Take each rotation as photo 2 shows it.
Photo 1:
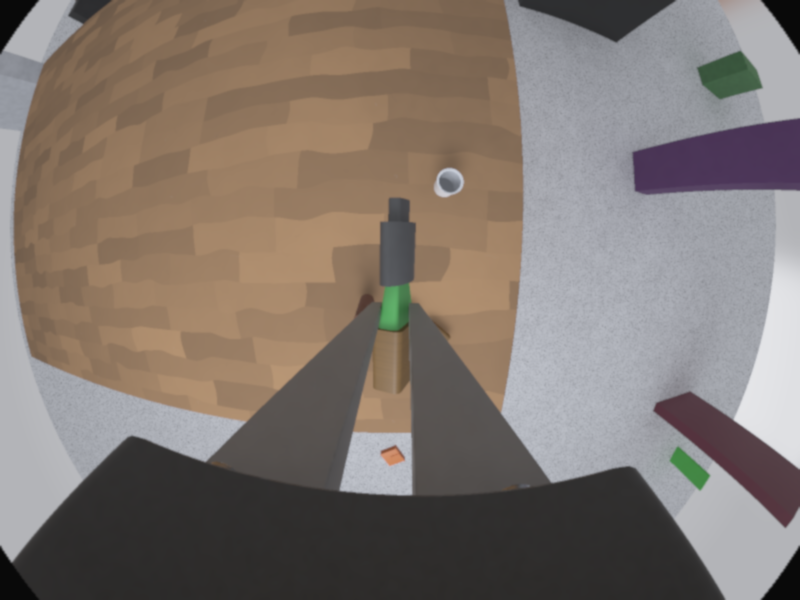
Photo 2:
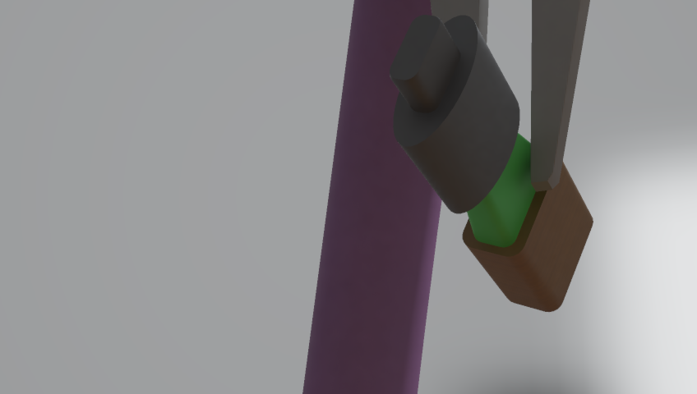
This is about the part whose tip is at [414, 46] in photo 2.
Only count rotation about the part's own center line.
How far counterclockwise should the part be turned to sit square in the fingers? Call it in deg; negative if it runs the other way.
21
